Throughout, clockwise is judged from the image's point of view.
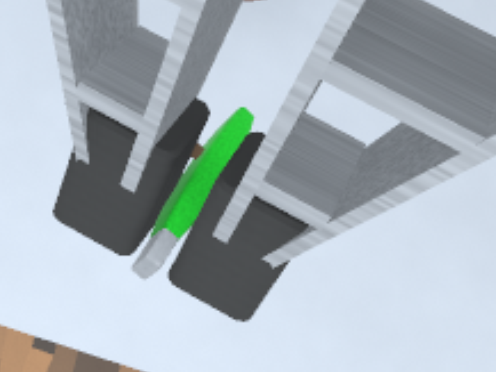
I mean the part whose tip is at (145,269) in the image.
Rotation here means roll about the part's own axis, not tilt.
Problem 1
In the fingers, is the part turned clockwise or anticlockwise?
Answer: clockwise
